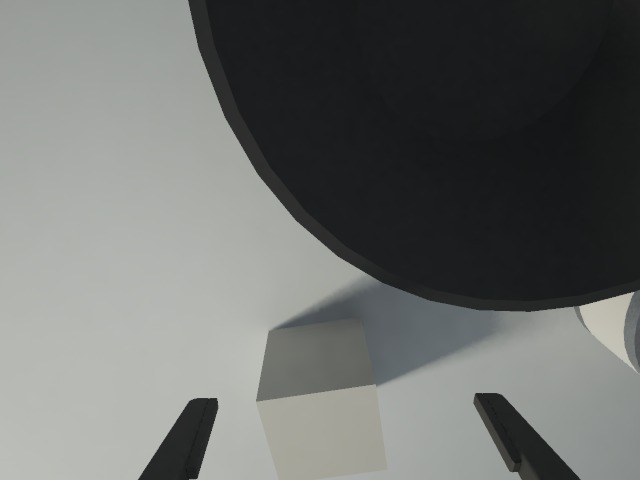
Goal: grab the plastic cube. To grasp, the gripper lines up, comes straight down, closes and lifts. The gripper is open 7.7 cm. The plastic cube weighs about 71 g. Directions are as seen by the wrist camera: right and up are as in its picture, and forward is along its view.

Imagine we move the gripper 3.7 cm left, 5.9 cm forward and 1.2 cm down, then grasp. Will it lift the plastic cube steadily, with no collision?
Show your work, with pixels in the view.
Open fingertips: (172, 371) and (340, 368)
Their height above the table: 0.7 cm
Way in: a finger hits the plastic cube at (352, 436).
Answer: No.

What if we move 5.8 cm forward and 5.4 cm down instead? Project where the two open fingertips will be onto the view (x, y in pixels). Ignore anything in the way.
(253, 463) and (420, 459)

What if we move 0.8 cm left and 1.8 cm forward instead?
(210, 379) and (431, 376)
